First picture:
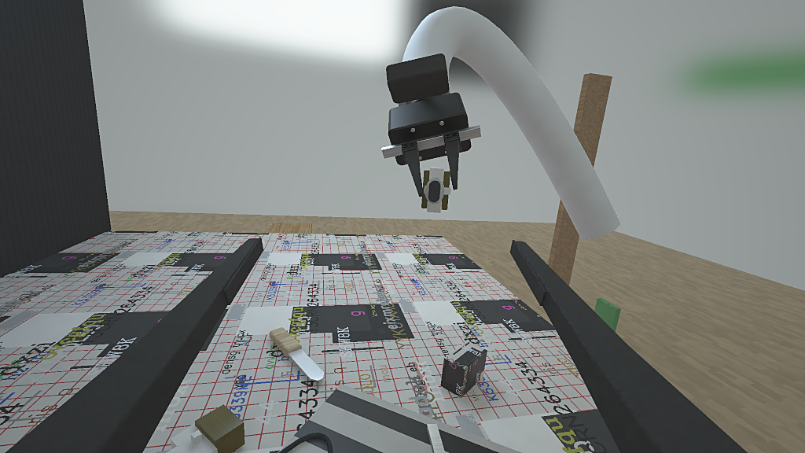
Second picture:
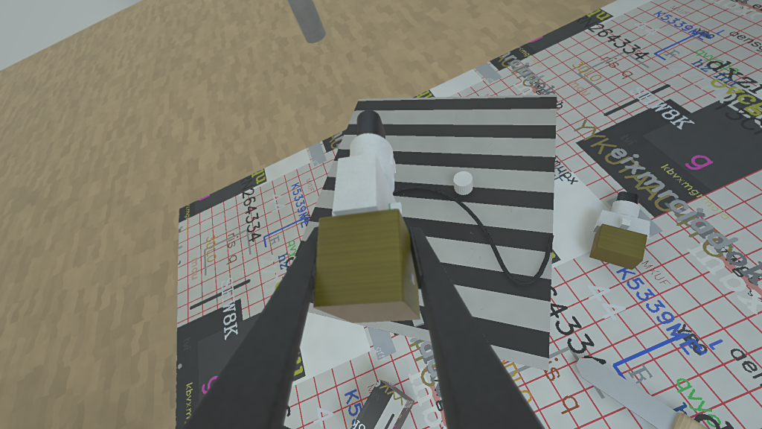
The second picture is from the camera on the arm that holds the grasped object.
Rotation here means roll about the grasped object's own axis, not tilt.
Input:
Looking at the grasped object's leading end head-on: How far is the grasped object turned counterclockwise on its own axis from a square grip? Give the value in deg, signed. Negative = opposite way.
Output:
-16

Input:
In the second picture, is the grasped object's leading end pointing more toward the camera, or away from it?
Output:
Away

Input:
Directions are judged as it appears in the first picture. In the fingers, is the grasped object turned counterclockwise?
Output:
No

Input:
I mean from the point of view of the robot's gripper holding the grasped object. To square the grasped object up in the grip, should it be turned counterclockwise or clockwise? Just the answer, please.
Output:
Clockwise
